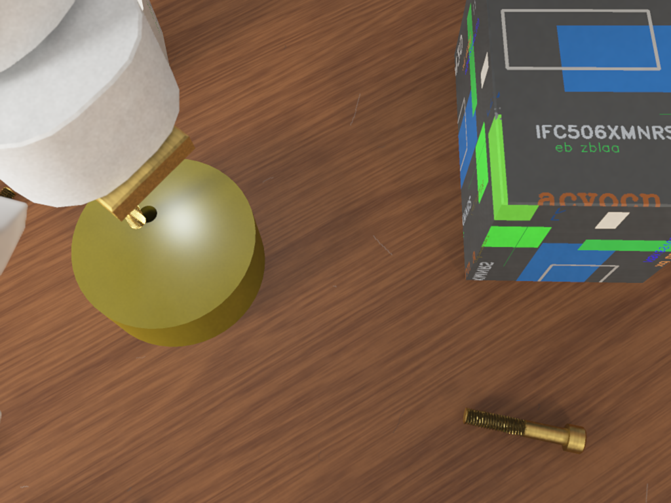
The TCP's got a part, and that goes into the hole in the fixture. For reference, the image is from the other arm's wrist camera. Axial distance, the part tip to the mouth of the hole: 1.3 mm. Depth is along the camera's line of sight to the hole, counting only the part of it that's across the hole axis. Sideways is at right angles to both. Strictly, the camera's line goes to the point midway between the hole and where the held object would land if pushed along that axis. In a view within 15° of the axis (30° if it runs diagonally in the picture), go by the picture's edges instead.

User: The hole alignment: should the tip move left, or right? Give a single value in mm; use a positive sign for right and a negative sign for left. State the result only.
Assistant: 4.5

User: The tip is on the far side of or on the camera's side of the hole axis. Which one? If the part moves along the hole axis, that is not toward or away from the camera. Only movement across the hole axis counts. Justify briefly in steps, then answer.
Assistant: Tip at [137, 221], hole at [147, 214]
Gap along the axis ≈ 1.3 mm
Pushed straight in, it lands at [138, 223]
Its miss has a component of 2.2 px towards the camera
Scale that way ≈ 2.44 px/mm
Offset = 2.2 / 2.44 = 0.9 mm
Answer: camera's side

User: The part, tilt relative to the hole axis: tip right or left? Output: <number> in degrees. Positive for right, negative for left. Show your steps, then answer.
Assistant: Tip at [137, 221]
10 mm back along its center line: [130, 209]
If it were straight, that would be at [128, 209]
The difference has a component of 1.6 px right
At about 2.99 px/mm, that's 1.6 / 2.99 = 0.5 mm
Its top leans asin(0.5 / 10) = 3° that way, so its tip points left
Answer: -3
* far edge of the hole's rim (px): [142, 207]
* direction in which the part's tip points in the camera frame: [-0.05, 0.36, 0.93]
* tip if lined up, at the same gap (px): [146, 212]
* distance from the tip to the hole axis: 4.6 mm
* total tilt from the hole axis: 4°
